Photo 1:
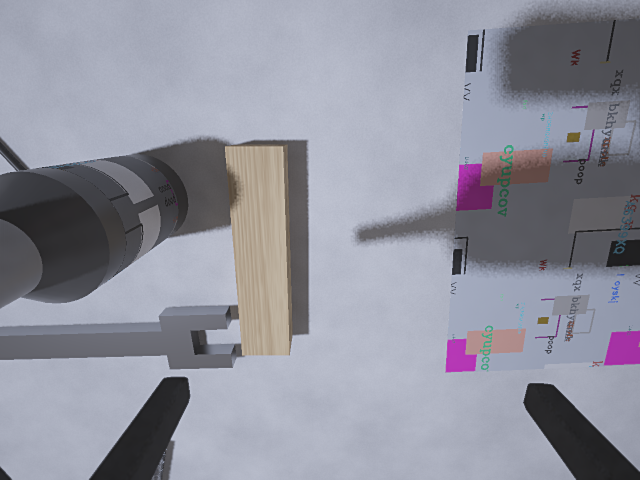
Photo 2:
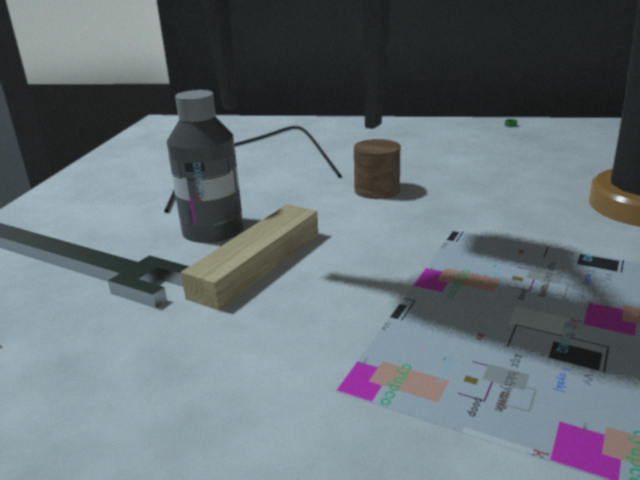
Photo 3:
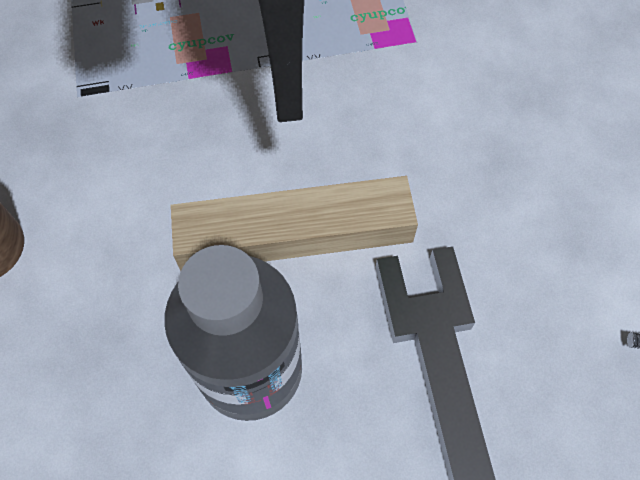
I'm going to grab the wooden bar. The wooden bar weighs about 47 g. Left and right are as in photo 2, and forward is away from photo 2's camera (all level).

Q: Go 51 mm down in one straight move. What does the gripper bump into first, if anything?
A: Nothing
